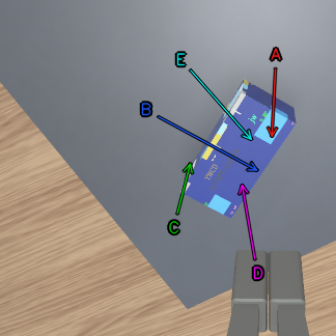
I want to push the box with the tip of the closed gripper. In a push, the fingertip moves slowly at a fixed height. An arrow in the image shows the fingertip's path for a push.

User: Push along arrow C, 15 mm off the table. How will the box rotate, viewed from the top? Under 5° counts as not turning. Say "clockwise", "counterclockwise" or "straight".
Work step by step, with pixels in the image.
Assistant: The push goes from [177, 213] to [190, 164].
In the image, it goes mostly up.
The center of mass is at [237, 149].
The push's line passes left of the center of mass.
Pushing up, left of the center of mass, turns it clockwise.
Answer: clockwise
